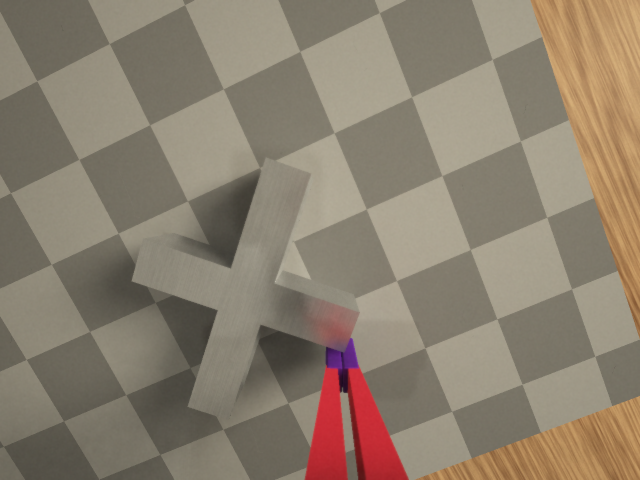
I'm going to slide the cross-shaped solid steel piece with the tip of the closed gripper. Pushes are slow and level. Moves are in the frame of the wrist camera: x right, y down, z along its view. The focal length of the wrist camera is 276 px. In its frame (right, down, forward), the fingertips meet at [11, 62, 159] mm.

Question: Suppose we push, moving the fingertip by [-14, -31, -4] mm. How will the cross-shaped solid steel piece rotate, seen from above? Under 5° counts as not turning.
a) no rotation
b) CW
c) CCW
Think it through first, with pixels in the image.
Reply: The push goes from [339, 348] to [314, 295].
In the image, it goes mostly up.
The center of mass is at [253, 288].
The push's line passes right of the center of mass.
Pushing up, right of the center of mass, turns it counterclockwise.
Answer: c
